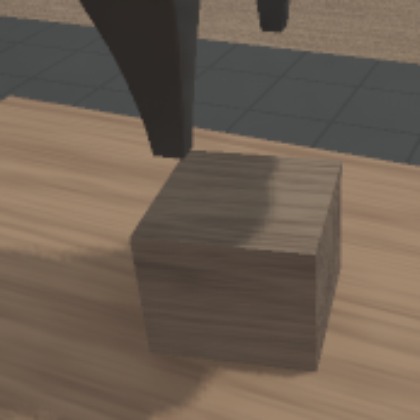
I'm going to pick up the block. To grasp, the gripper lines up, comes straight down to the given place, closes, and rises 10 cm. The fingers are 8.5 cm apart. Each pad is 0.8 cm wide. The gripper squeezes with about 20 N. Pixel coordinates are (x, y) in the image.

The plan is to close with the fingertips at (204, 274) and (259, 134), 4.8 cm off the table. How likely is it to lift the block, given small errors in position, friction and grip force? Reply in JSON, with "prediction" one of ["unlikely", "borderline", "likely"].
{"prediction": "borderline"}
